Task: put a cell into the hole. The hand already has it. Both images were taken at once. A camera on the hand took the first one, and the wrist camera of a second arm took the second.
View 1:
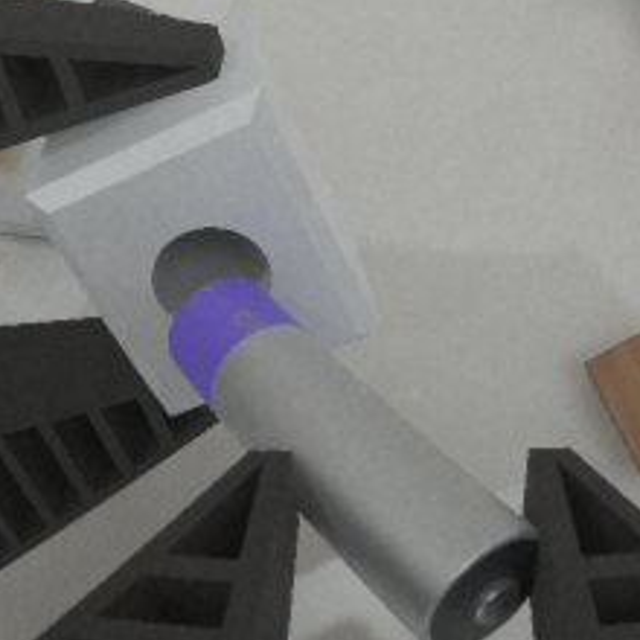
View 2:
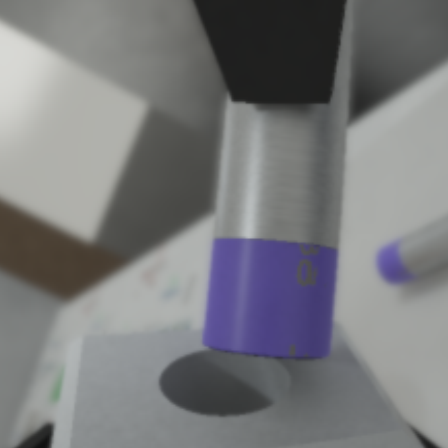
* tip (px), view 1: [220, 328]
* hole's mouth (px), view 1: [211, 280]
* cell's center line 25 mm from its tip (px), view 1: [331, 444]
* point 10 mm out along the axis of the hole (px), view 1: [213, 326]
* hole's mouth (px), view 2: [224, 379]
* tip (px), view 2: [265, 352]
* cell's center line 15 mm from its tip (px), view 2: [278, 218]
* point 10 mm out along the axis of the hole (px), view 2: [223, 300]
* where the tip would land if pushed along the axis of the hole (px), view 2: [265, 381]
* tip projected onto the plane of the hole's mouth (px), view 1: [219, 311]
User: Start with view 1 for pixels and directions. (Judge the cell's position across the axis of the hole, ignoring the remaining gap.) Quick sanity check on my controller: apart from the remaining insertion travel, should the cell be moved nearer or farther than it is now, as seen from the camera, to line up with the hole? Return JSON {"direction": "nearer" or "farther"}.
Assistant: {"direction": "nearer"}
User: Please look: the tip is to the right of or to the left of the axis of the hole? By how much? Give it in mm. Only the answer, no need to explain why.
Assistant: right, 0.8 mm
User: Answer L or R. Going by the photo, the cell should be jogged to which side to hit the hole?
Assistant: L
